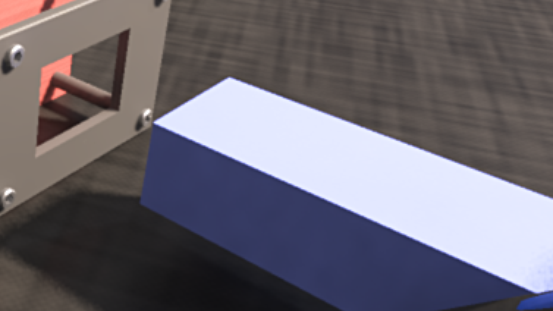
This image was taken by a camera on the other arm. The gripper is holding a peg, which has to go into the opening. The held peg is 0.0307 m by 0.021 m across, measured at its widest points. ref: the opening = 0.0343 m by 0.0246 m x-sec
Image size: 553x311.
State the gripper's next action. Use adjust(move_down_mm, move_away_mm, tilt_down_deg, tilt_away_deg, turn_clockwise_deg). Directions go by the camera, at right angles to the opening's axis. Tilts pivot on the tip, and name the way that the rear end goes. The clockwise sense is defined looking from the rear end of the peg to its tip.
adjust(-0.6, -0.4, 0, 0, 0)
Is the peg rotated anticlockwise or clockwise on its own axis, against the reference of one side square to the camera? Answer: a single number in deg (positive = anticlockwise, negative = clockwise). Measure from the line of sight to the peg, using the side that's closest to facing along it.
33
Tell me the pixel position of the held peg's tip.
(185,139)
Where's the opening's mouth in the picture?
(83,91)
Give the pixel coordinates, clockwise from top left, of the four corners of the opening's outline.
(42,68), (130,27), (119,111), (35,158)
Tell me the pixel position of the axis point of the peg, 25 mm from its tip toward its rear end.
(290,186)
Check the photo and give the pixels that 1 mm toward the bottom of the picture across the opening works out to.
4.0
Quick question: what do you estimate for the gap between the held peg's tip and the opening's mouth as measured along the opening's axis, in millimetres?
29
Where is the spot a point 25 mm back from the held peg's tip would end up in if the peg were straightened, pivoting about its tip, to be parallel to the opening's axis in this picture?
(290,185)
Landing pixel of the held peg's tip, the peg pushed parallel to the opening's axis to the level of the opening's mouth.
(83,94)
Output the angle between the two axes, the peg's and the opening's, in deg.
0
